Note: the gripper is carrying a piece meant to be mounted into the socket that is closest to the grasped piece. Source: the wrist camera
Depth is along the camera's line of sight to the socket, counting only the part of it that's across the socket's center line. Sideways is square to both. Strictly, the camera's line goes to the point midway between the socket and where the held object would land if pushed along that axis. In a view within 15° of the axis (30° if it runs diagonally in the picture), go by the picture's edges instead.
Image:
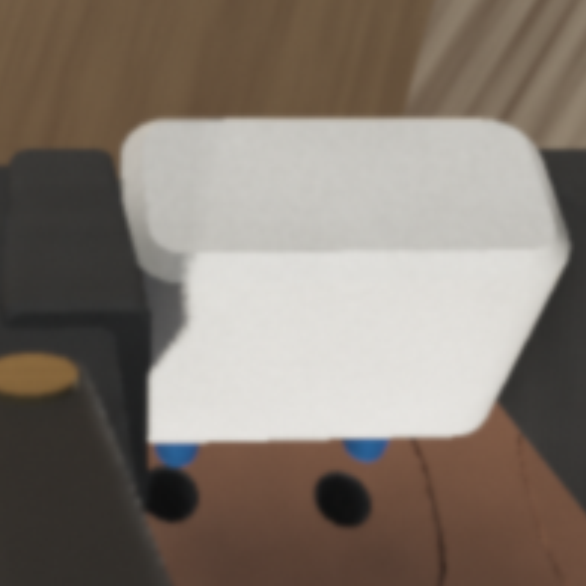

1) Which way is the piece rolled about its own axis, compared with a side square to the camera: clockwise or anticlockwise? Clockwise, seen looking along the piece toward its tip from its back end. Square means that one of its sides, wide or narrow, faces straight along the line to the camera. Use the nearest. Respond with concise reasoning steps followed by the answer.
Across its tip, its midline runs from [155, 449] to [383, 443]
Square to the camera, that would run from [160, 409] to [383, 485]
So it's rolled about 22° anticlockwise
Answer: anticlockwise

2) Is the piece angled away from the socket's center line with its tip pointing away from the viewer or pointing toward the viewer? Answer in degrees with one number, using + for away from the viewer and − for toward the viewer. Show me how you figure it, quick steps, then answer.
If it were straight, the piece would be seen about 33° from end-on
It's seen about 29° from end-on
Its back end leans 33 - 29 = 4° toward the viewer, so its tip points away from the viewer
Answer: 4

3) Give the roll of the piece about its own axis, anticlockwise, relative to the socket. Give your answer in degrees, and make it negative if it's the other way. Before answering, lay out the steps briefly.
Across its tip, its midline runs from [155, 449] to [383, 443]
Matched to the socket, that would run from [155, 448] to [383, 444]
So it's rolled about 0°
Answer: 0

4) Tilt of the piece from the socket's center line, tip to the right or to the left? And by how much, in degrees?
right, 5 degrees

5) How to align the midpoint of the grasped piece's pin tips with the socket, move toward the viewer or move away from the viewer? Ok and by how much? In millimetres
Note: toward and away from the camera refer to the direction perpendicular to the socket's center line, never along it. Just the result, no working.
away, 0.6 mm

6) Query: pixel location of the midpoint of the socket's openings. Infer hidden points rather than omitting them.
[256, 496]

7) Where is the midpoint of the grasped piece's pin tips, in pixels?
[270, 446]

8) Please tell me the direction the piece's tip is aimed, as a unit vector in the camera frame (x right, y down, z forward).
[-0.07, 0.70, 0.71]

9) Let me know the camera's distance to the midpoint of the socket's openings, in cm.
14.7 cm

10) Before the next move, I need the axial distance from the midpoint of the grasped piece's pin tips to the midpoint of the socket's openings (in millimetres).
10.2 mm

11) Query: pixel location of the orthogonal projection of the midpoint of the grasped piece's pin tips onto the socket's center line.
[281, 447]

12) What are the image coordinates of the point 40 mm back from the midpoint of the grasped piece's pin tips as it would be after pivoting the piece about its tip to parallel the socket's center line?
[395, 193]

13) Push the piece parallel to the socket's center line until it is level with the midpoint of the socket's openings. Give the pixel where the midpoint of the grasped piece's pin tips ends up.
[246, 495]
